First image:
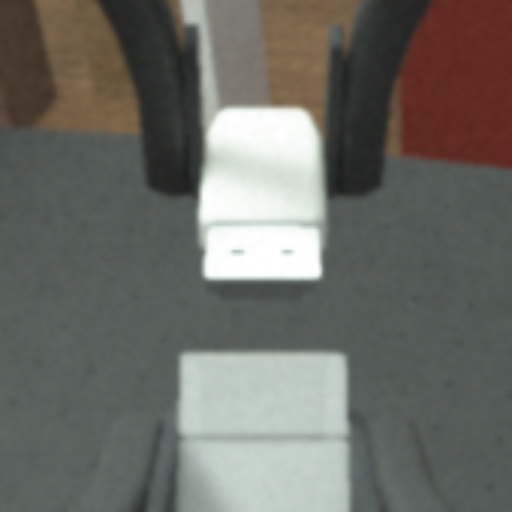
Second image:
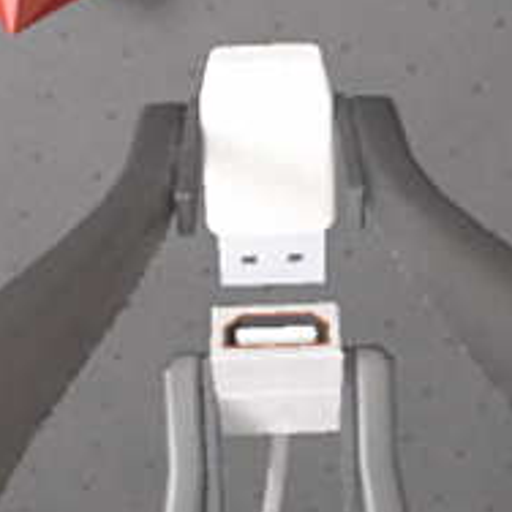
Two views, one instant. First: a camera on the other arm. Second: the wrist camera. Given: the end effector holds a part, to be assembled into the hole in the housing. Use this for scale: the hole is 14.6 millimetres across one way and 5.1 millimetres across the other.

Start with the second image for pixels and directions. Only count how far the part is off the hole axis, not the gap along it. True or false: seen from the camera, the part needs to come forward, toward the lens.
True

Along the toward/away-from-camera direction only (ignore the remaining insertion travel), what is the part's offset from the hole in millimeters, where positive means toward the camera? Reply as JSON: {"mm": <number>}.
{"mm": -2}

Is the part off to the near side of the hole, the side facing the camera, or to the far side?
far

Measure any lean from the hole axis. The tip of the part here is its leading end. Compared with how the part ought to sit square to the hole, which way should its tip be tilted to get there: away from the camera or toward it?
Away from the camera
